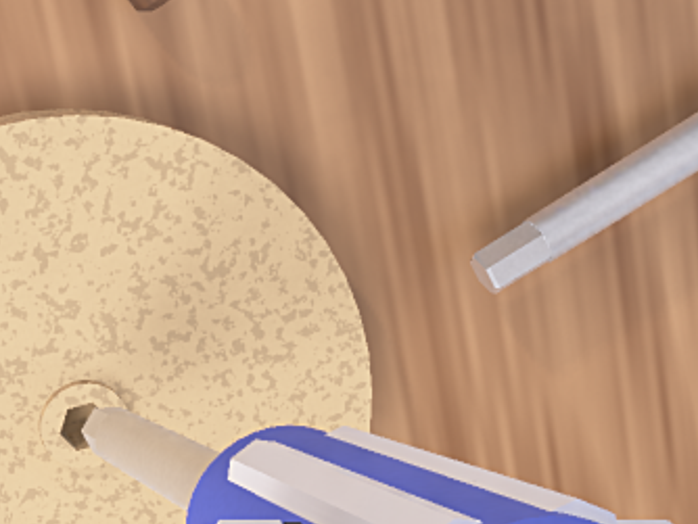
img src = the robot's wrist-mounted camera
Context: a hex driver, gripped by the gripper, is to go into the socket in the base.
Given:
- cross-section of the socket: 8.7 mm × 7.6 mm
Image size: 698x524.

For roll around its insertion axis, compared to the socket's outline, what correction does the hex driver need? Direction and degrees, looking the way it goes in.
Counterclockwise 15°

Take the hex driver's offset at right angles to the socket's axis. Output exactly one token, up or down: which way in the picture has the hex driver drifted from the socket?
up

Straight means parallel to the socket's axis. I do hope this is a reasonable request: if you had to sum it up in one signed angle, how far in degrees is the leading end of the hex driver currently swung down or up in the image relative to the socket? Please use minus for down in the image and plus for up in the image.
-9°

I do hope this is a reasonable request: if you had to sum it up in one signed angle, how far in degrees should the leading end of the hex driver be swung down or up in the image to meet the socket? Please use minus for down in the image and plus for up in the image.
+9°

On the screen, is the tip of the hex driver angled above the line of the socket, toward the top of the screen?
No

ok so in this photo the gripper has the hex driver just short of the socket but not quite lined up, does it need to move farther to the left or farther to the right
farther to the right

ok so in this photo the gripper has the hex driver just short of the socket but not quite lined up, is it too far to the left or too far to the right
too far to the left

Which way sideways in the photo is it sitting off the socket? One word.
left
